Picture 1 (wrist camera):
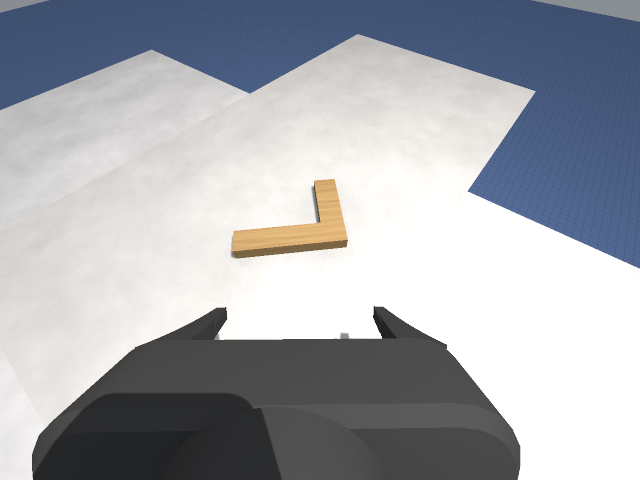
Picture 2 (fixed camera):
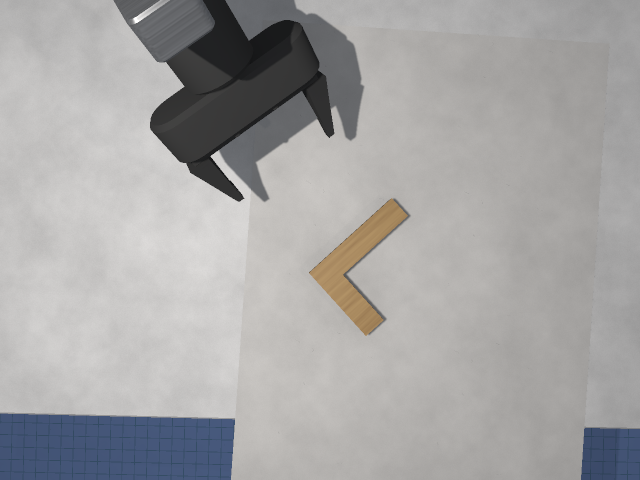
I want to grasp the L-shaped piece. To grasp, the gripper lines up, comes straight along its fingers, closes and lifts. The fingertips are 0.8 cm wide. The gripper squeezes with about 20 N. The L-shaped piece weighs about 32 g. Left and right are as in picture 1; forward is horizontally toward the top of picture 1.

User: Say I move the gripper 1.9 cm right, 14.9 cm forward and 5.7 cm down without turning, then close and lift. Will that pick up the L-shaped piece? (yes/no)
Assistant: yes

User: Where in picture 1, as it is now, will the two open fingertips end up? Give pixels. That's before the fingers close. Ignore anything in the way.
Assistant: (285, 194) and (366, 194)

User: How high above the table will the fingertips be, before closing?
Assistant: 1.0 cm
